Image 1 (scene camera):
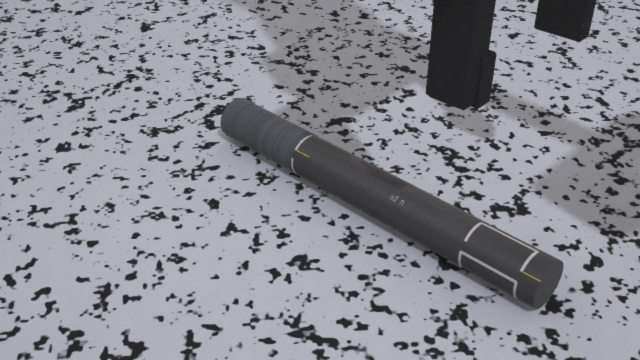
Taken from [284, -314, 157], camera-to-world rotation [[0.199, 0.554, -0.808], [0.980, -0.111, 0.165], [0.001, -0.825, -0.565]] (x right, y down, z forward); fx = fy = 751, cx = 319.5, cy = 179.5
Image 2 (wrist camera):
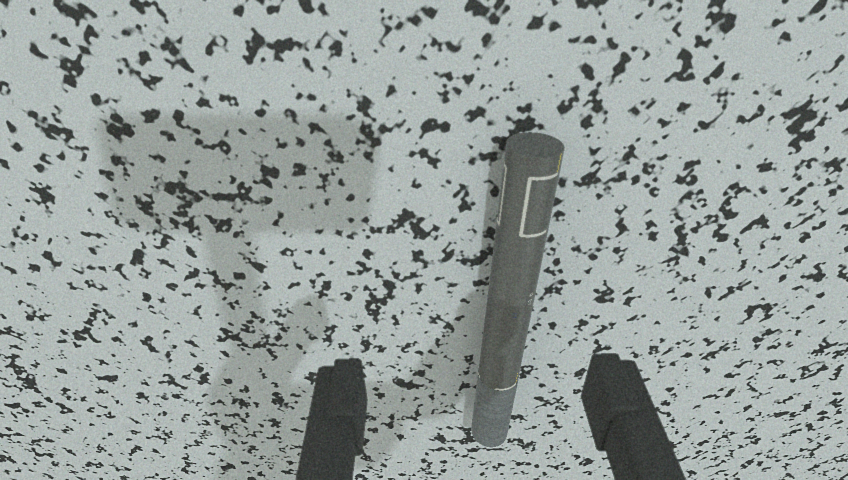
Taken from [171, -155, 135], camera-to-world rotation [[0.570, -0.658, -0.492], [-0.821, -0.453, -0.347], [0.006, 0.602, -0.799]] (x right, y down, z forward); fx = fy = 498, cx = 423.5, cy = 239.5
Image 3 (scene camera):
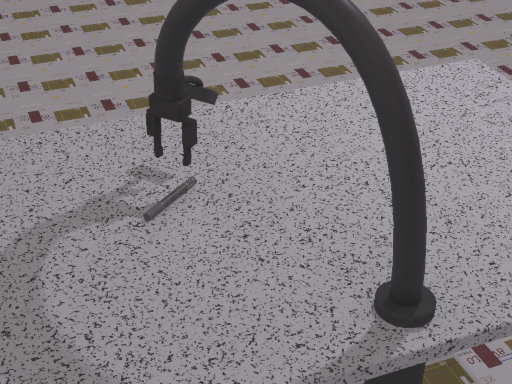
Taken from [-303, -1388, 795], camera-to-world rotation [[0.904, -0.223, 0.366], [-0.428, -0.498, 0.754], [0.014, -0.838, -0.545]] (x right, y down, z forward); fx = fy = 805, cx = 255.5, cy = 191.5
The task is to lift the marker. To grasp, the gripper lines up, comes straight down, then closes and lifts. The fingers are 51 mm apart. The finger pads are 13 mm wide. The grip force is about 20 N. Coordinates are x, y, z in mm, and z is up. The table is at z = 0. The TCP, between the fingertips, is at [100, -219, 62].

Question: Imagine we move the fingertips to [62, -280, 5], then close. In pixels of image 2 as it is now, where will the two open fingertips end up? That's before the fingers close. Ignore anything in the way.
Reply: [460, 364] and [586, 362]

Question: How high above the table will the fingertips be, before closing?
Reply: 5 mm

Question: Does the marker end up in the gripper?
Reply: Yes
